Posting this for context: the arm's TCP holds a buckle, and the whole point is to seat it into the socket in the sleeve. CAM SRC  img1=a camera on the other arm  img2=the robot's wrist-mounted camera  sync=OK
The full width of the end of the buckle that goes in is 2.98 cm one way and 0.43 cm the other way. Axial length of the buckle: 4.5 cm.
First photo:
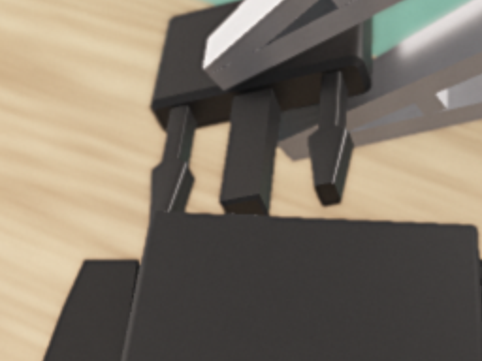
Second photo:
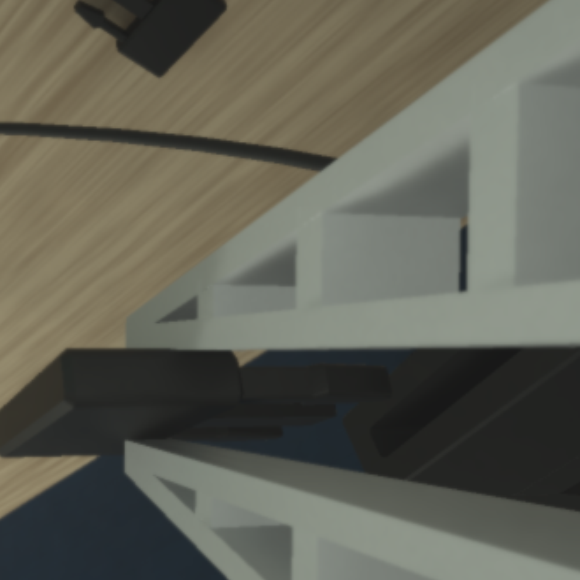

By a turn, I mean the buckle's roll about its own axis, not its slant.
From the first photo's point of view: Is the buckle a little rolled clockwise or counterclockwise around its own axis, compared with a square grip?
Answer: Clockwise
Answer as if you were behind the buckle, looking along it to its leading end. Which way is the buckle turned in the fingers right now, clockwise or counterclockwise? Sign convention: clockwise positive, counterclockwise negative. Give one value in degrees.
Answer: -18
